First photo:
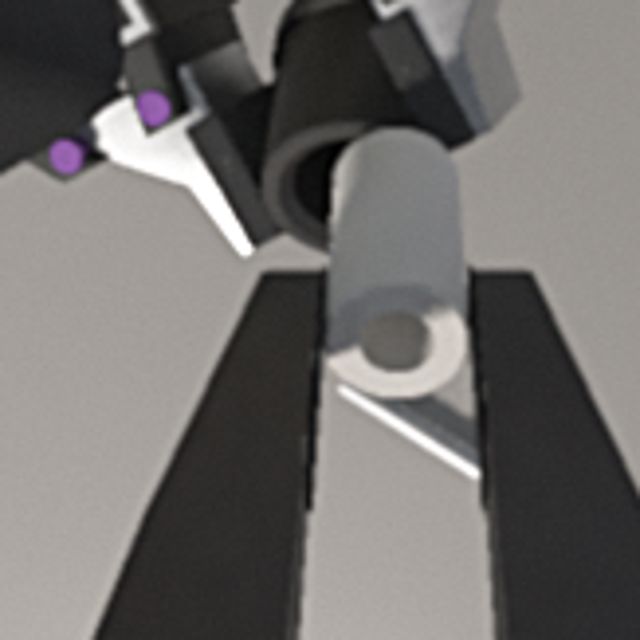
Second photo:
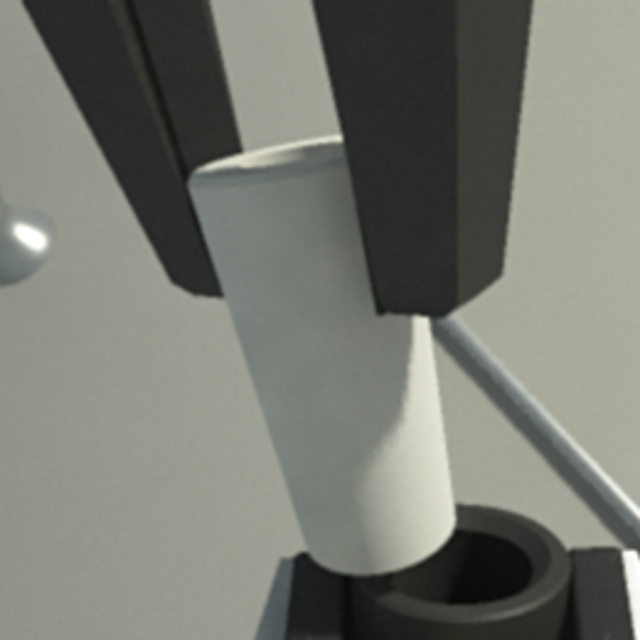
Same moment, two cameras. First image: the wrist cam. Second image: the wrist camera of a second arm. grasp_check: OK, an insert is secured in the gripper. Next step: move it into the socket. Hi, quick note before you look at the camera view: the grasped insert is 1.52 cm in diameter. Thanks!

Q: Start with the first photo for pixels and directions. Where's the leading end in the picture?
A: (397, 183)

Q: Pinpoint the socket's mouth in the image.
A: (352, 194)

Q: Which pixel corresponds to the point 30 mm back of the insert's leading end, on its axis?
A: (397, 332)

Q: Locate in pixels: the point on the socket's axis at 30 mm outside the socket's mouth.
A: (337, 373)

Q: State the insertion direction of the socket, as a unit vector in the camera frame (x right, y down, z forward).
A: [0.03, -0.63, 0.77]

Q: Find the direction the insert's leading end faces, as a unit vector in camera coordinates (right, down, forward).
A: [0.00, -0.50, 0.87]

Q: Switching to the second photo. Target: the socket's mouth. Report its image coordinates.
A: (459, 552)

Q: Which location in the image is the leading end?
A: (379, 525)

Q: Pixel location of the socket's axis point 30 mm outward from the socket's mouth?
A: (463, 230)

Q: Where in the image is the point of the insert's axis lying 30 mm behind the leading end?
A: (301, 182)

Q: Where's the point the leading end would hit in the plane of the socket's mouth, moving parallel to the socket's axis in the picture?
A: (381, 560)

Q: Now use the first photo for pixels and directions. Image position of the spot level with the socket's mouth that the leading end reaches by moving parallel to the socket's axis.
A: (398, 161)

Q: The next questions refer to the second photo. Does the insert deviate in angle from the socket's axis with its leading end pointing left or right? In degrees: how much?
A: right, 7 deg

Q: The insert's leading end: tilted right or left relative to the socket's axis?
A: right

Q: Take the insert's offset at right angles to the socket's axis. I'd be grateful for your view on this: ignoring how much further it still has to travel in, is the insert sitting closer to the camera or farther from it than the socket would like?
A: closer

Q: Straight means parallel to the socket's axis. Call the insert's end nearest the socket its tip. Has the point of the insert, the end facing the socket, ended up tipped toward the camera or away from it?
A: Away from it

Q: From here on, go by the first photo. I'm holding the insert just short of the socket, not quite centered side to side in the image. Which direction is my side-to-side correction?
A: Leftward.

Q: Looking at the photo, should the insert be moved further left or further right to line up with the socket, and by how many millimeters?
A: Further left, 5.5 mm

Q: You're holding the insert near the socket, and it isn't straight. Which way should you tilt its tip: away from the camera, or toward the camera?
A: toward
